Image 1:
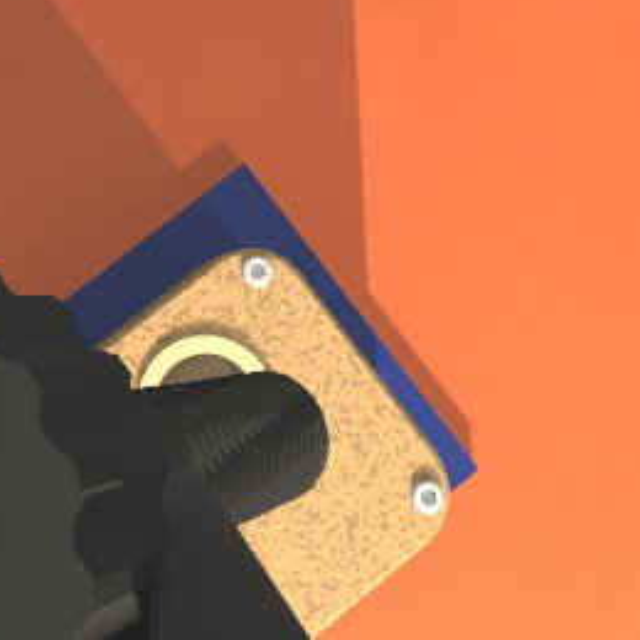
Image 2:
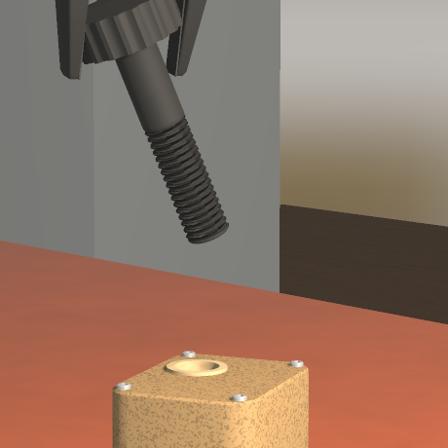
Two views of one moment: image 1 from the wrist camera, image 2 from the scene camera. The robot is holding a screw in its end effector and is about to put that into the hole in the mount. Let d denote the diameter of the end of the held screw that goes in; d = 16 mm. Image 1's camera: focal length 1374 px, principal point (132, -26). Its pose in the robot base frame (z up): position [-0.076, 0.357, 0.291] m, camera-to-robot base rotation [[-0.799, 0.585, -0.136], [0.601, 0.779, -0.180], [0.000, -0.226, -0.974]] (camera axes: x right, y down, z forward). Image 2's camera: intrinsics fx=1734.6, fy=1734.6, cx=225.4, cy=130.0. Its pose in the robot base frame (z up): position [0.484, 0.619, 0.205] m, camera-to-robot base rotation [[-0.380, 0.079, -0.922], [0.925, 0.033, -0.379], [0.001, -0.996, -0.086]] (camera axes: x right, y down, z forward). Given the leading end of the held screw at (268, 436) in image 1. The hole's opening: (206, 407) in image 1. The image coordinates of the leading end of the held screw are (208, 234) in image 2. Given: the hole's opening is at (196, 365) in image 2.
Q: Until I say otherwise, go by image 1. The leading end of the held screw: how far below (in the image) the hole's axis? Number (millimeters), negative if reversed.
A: 0
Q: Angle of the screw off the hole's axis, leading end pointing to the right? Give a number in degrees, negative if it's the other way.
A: 23.9
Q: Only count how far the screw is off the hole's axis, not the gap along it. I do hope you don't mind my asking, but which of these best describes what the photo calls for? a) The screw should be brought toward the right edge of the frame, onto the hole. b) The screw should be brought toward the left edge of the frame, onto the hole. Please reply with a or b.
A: b
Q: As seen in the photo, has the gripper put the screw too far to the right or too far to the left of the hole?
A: It has put it too far to the right.
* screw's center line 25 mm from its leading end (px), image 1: (193, 458)
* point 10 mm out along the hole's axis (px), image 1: (209, 412)
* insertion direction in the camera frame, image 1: [0.00, 0.23, 0.97]
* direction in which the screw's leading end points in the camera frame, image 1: [0.41, 0.21, 0.89]
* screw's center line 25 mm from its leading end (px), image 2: (184, 171)
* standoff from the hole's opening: 47 mm
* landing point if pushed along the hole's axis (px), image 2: (208, 364)
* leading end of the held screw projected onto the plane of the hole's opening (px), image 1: (239, 405)
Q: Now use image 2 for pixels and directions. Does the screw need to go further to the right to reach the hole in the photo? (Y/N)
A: N
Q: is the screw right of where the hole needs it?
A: yes
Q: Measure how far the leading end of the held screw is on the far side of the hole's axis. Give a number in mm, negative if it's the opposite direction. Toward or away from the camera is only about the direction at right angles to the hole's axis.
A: 3
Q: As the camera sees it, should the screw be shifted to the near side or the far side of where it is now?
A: the near side
